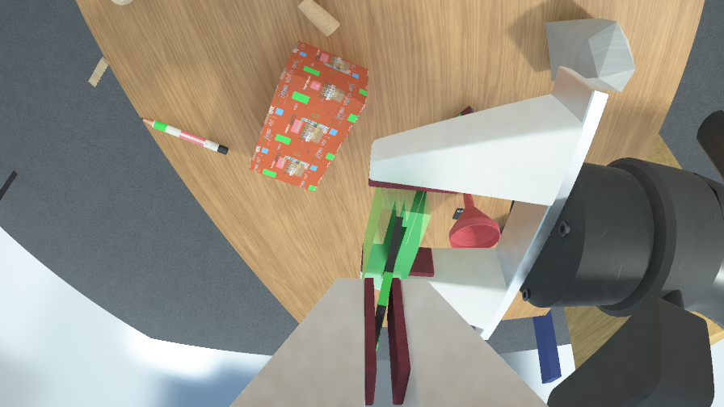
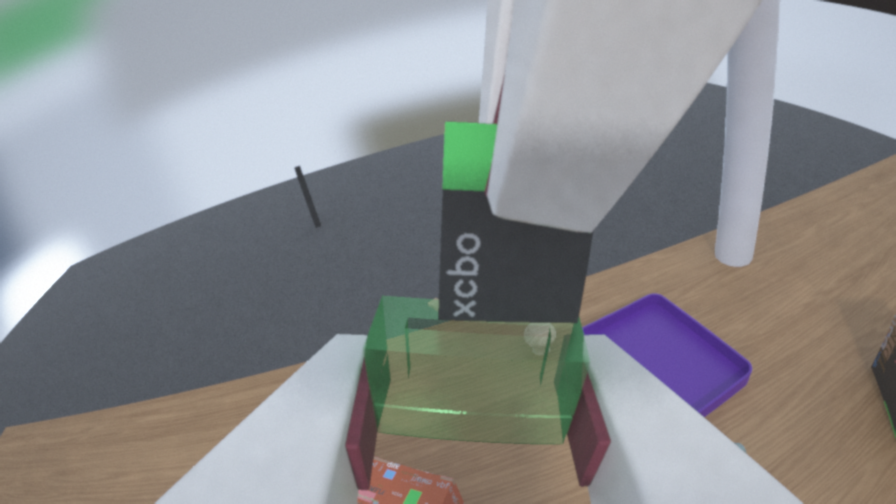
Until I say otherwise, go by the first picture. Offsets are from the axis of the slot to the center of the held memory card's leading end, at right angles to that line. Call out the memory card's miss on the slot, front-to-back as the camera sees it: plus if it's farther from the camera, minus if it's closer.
-5.1 mm

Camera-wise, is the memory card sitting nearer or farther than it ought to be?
nearer

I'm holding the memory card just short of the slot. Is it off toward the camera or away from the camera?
It's off toward the camera.

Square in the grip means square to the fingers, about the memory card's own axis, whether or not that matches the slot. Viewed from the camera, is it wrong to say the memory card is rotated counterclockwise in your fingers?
Yes

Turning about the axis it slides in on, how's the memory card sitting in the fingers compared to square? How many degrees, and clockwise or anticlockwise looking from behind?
3.3 degrees clockwise

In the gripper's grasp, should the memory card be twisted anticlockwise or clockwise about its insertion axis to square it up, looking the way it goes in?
Anticlockwise

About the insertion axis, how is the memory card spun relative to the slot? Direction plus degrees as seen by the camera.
CCW 4.7°

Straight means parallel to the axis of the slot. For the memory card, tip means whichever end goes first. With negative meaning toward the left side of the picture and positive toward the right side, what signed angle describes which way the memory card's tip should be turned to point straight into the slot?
-9.7°

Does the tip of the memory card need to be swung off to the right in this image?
No.

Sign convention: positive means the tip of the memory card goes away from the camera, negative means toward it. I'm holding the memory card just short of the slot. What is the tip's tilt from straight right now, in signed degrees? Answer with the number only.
3.3

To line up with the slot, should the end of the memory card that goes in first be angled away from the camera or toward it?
toward
